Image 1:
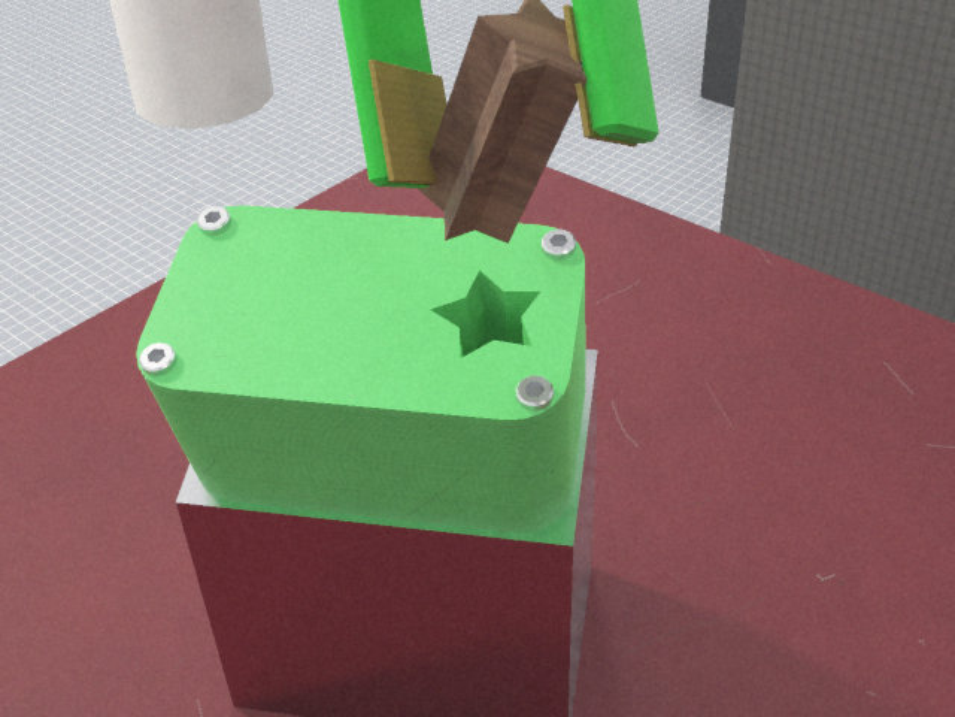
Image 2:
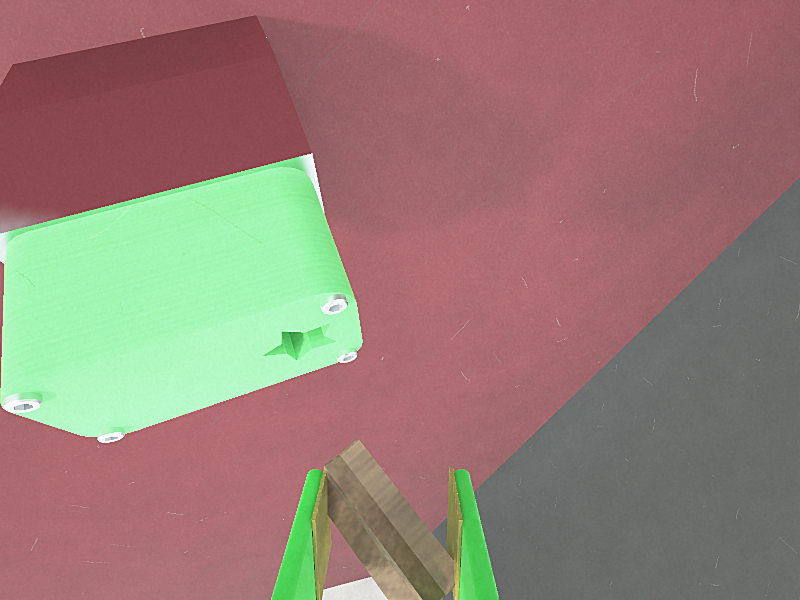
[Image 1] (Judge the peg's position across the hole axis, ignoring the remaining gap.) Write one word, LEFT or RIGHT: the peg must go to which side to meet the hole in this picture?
RIGHT
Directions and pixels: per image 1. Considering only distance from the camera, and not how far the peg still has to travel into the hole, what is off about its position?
It is too close to the camera
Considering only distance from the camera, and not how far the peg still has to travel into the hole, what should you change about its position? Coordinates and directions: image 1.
Move it farther from the camera
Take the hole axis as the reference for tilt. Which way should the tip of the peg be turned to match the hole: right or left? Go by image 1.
Right
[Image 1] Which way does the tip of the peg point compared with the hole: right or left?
Left
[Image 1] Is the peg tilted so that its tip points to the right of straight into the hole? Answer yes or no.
no
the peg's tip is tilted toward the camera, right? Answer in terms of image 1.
no
